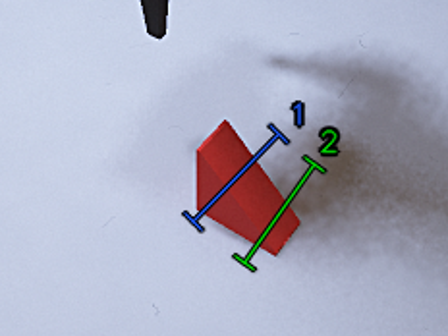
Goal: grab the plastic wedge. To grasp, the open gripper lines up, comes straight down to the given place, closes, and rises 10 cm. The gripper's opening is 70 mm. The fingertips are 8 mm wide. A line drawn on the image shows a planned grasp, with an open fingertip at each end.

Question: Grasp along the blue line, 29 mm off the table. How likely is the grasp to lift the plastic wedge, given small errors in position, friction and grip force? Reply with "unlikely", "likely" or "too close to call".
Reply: likely
